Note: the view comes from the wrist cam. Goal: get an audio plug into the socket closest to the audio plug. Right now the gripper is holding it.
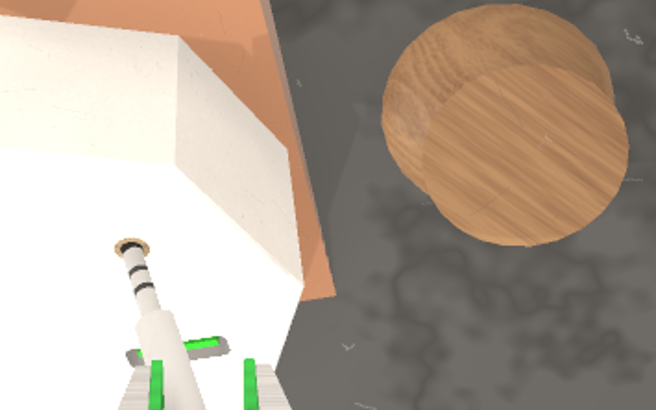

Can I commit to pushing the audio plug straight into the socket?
Not yet. Tilt the audio plug's back end 18.7 degrees left, pivoting on its tip. Then slide it straight in.
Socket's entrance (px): (131, 249)
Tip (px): (131, 251)
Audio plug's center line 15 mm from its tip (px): (156, 328)
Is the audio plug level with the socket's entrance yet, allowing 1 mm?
Yes
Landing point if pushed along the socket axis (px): (131, 249)
